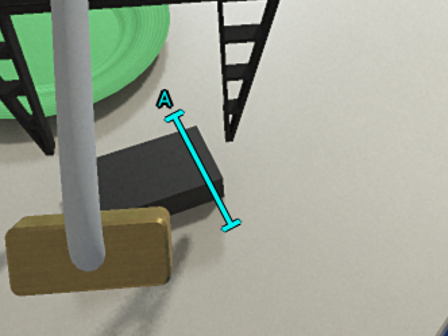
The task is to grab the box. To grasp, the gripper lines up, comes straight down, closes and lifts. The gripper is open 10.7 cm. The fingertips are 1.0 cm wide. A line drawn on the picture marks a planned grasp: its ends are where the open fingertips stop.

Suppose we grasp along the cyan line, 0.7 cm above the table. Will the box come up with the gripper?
Yes
